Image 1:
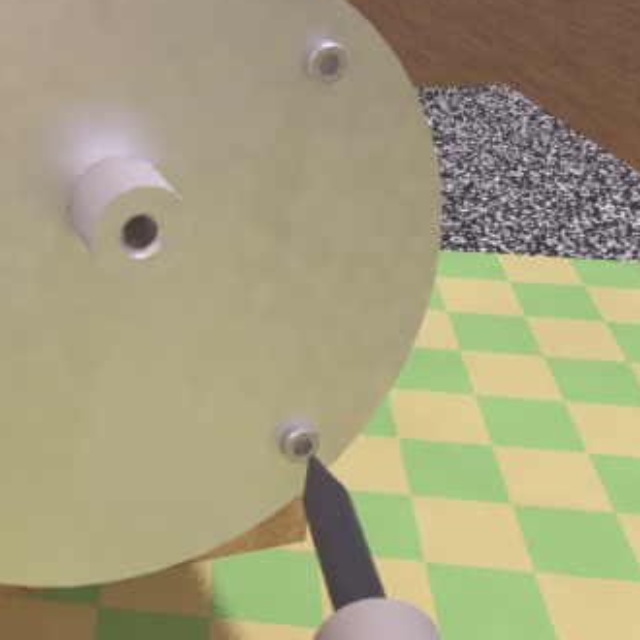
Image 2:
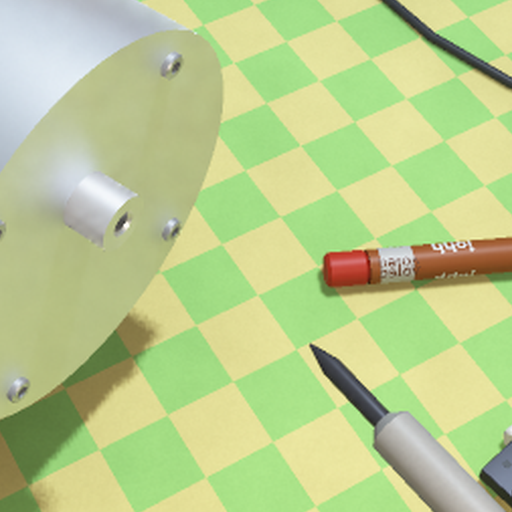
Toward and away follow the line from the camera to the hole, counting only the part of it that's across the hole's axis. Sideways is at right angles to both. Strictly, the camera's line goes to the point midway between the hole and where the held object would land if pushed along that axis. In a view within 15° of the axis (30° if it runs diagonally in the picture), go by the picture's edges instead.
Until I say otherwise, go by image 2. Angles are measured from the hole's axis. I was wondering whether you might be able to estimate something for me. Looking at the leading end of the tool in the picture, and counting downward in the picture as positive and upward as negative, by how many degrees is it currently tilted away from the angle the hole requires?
-13.2°
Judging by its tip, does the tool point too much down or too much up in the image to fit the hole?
up
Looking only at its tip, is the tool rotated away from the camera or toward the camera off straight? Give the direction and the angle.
Away from the camera, 7.4°
